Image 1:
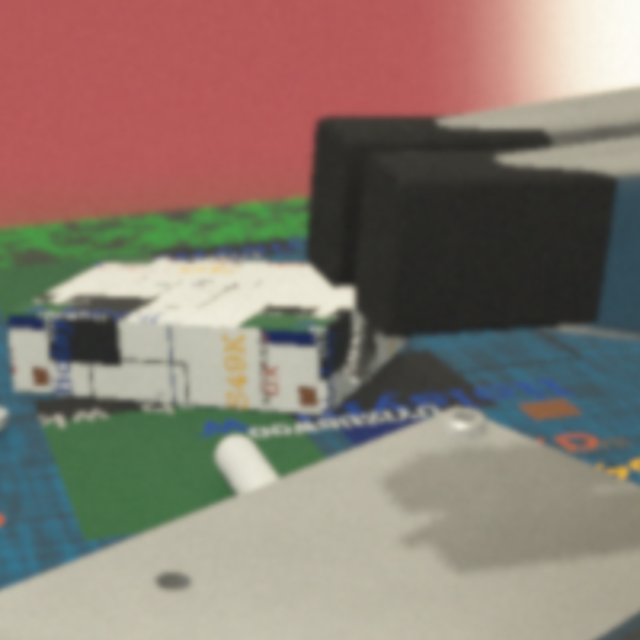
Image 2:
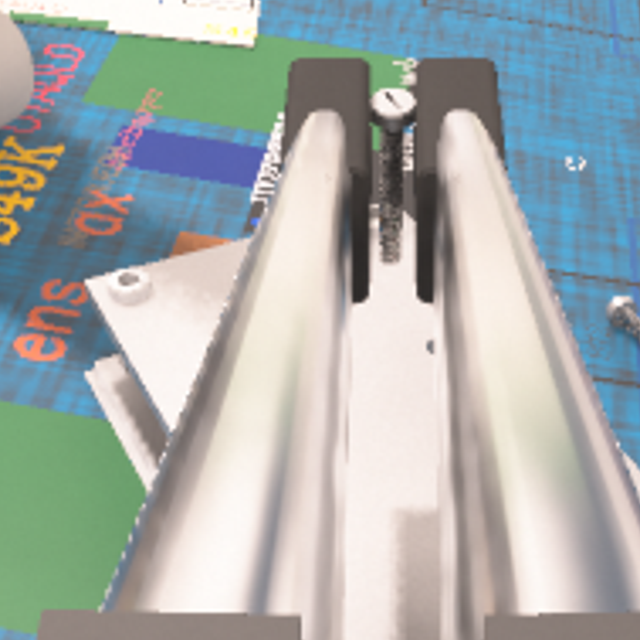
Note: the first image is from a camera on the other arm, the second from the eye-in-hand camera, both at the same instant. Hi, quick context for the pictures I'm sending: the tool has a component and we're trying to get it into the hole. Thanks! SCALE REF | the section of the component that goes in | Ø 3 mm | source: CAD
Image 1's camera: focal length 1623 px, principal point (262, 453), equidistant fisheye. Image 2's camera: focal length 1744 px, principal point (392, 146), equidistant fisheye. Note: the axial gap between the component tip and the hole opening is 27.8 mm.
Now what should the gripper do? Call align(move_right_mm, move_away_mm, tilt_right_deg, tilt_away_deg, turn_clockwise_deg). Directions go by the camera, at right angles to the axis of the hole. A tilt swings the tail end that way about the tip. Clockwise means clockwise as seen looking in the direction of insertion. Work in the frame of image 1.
align(-19.7, 0.4, -6, -3, 0)
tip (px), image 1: (357, 378)
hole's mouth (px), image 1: (173, 581)
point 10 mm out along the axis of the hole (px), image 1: (176, 507)
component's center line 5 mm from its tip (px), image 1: (365, 337)
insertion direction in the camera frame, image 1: [-0.06, 0.90, 0.44]
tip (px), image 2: (389, 258)
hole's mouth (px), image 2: (441, 347)
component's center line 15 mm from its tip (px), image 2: (391, 163)
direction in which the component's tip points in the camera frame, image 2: [-0.02, 0.79, 0.61]
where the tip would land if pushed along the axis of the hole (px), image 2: (390, 429)
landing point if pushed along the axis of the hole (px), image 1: (337, 593)
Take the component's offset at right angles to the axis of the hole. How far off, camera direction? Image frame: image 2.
18 mm too close to the camera.
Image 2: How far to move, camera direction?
18 mm away from the camera.
